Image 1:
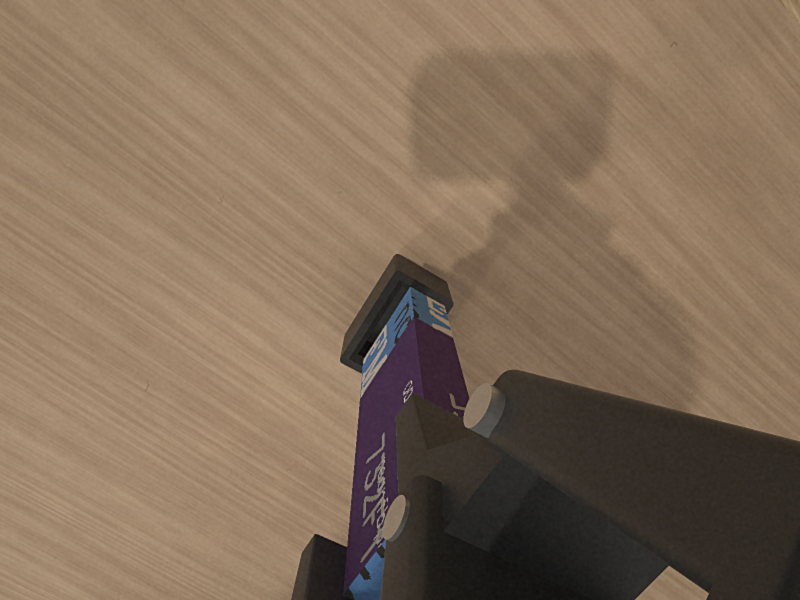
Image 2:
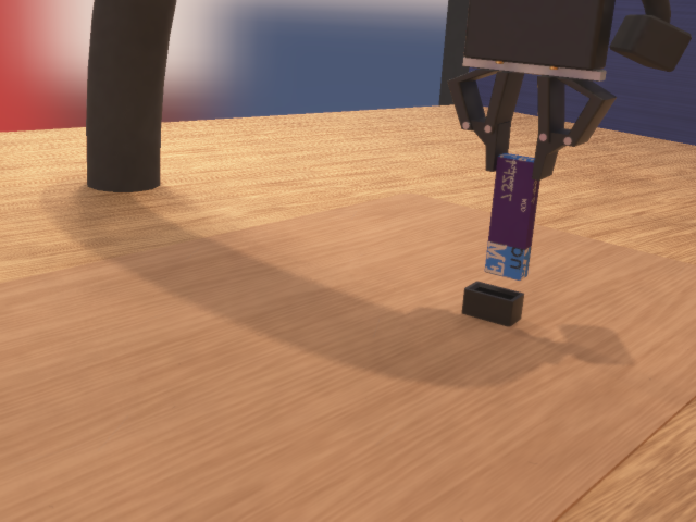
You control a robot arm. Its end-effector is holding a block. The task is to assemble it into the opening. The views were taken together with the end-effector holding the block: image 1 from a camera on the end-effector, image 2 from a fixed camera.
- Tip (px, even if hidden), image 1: (403, 332)
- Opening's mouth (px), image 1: (395, 332)
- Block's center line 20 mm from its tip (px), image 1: (405, 366)
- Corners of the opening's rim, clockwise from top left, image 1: (401, 288), (435, 307), (389, 374), (357, 357)
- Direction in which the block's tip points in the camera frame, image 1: [-0.02, -0.36, 0.93]
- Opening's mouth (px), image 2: (494, 291)
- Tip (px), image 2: (505, 275)
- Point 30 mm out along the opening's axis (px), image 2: (499, 247)
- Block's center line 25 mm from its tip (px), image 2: (510, 238)
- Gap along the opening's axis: 12 mm
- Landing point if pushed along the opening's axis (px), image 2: (503, 292)
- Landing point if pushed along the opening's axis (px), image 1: (402, 315)
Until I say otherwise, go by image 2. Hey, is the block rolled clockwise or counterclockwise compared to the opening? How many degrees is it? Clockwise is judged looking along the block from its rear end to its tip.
0°
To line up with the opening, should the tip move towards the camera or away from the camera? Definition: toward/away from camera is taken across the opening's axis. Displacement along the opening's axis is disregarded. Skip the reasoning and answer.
Away
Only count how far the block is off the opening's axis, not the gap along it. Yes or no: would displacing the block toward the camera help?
No
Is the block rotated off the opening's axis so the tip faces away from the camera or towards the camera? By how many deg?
0°
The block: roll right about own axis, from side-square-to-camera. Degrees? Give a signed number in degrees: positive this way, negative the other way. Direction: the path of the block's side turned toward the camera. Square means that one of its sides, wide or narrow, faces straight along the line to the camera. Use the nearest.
-21
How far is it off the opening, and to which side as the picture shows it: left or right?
6 mm to the right
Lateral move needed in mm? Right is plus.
-6 mm
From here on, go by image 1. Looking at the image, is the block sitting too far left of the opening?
No
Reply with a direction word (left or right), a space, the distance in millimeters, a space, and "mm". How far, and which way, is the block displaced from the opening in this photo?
right 2 mm
